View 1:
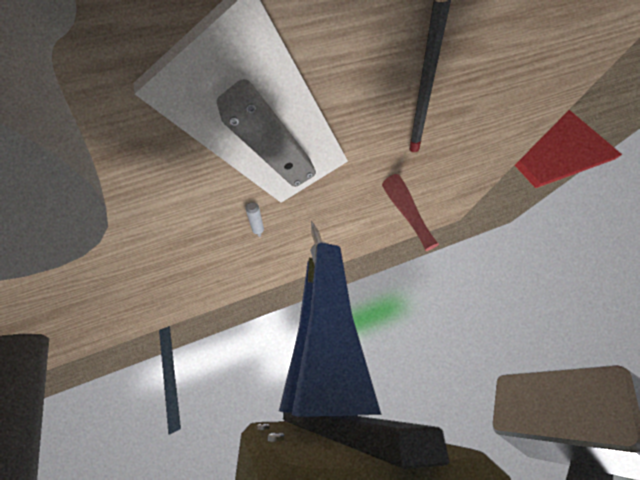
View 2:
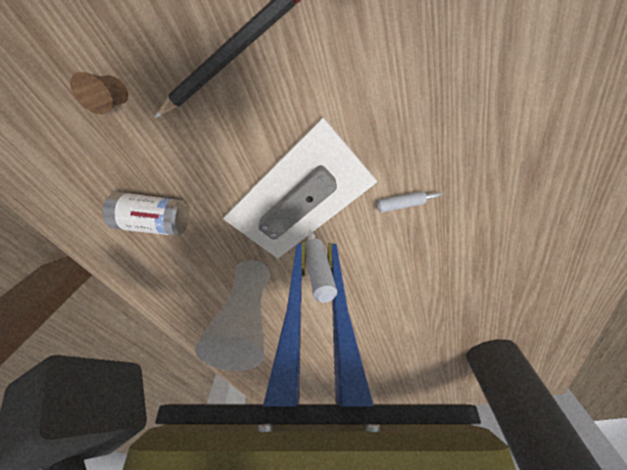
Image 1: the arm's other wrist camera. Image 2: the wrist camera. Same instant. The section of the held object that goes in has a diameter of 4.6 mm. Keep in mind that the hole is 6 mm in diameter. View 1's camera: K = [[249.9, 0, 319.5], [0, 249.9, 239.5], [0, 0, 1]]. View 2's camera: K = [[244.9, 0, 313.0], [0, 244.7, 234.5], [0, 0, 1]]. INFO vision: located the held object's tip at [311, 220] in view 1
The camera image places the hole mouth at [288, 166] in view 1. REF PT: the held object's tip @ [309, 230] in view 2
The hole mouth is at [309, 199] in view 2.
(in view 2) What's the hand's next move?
Tilt the held object's tail end 8.7 degrees left, pivoting on its tip. Shift the held object 1 mm left and 1 mm farther from the camera. Then slide it straight in.
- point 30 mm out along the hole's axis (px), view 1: [304, 203]
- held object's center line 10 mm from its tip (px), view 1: [316, 237]
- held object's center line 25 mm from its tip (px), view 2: [316, 256]
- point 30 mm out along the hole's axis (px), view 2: [308, 220]
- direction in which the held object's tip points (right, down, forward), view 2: [-0.15, -0.59, 0.79]
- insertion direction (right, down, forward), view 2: [0.00, -0.59, 0.81]
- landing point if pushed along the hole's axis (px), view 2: [310, 198]
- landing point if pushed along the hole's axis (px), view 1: [289, 167]
